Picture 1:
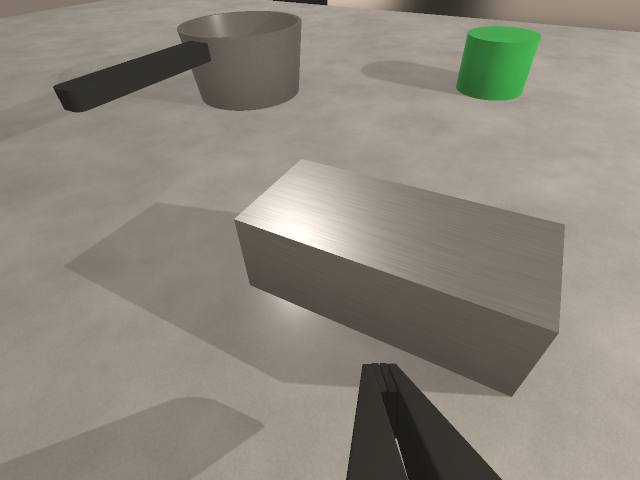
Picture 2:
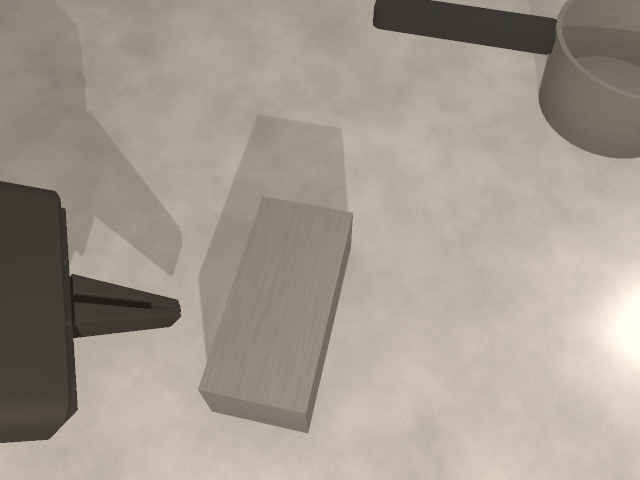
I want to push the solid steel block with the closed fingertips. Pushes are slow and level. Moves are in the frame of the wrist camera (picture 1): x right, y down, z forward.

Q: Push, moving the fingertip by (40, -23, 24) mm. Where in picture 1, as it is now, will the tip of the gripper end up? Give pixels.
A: (471, 298)

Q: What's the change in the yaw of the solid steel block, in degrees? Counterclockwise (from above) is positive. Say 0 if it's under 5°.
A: 17
